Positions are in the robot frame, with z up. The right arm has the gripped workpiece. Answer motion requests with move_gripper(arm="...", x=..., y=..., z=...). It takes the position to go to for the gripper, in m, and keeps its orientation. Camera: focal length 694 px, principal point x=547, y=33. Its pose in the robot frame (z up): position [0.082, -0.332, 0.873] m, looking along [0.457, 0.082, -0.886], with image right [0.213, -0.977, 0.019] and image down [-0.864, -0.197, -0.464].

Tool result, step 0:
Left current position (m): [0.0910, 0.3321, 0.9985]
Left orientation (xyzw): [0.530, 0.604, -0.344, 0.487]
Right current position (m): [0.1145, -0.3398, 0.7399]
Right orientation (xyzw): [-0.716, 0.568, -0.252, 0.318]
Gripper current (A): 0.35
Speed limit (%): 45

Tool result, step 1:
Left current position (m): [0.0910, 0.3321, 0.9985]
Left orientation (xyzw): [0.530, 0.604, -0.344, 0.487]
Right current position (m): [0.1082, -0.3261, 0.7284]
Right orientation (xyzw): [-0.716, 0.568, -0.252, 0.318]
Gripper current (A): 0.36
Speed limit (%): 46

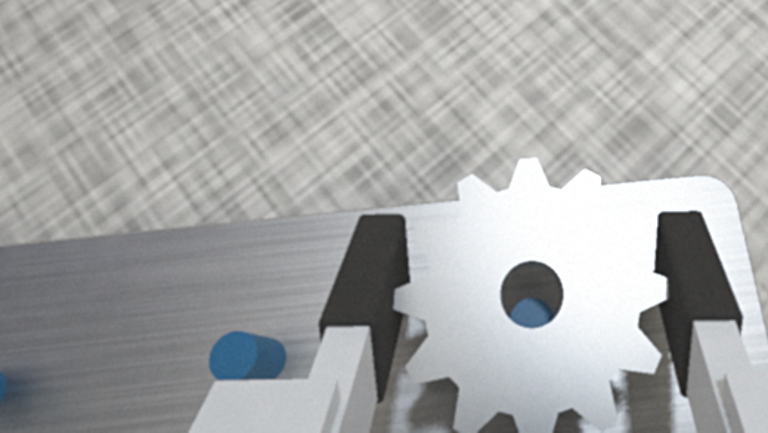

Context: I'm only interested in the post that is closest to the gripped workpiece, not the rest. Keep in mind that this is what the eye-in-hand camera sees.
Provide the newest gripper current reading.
0.36 A
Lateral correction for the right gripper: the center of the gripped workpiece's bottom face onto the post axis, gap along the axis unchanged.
move_gripper(arm="right", x=0.1049, y=-0.3268, z=0.7284)
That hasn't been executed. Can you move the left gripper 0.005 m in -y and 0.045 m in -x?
move_gripper(arm="left", x=0.0460, y=0.3271, z=0.9985)
